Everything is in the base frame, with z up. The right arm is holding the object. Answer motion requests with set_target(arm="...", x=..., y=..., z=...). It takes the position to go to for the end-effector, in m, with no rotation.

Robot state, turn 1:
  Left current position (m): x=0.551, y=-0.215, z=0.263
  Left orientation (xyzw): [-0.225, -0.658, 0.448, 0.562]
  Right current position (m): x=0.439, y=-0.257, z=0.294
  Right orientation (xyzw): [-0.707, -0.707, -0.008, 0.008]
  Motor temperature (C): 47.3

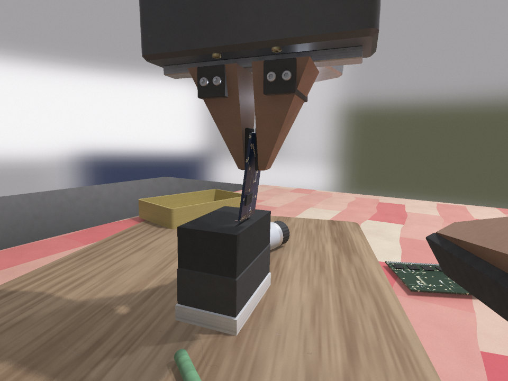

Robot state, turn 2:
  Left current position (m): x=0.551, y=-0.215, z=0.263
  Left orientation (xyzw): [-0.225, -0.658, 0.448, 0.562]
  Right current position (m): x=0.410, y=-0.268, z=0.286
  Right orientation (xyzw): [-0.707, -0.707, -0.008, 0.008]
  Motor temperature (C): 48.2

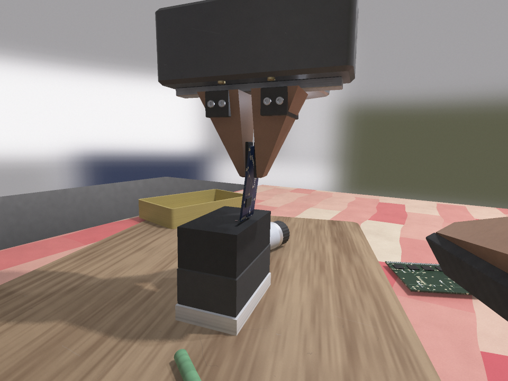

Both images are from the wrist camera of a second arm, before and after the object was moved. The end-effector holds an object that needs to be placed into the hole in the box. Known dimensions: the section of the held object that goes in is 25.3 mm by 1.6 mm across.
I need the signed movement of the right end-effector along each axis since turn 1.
x=-0.029, y=-0.011, z=-0.008

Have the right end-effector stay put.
set_target(arm="right", x=0.410, y=-0.268, z=0.286)
